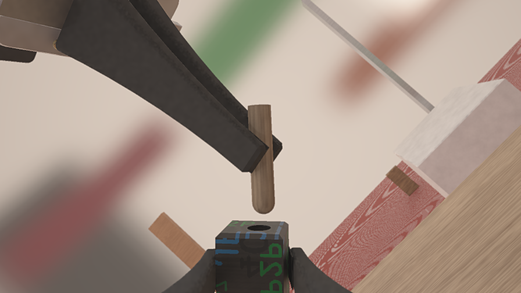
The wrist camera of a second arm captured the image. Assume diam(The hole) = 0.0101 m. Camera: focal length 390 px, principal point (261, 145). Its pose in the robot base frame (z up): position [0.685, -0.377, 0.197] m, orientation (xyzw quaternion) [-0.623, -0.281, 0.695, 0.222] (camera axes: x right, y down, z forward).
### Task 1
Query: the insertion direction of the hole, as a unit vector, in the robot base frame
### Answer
[0.00, -0.74, -0.68]

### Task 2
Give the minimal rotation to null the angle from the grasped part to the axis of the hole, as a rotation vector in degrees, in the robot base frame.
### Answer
[-2, 1, -1]

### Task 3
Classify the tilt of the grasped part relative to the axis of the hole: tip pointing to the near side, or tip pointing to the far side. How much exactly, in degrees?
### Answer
near side, 1.5°

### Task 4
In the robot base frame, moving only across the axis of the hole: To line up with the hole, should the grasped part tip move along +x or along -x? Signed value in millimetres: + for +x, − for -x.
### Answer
-3.1

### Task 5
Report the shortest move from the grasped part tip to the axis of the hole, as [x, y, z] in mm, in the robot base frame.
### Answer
[-3.1, -1.7, 1.9]

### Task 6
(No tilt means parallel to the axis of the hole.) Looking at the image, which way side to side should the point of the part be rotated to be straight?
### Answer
Left

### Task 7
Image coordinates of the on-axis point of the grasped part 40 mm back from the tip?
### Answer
(259, 116)

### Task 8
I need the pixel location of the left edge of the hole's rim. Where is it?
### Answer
(247, 228)

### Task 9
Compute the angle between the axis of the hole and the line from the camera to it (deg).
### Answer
75.9°

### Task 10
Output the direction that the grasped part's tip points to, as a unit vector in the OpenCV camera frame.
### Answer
[0.04, 1.00, 0.01]

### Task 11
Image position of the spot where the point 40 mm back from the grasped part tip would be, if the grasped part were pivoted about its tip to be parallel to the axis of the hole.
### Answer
(262, 116)

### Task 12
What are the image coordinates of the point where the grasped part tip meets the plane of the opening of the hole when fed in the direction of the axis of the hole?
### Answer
(264, 229)

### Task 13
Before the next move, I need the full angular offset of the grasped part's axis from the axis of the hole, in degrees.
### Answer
2.2°
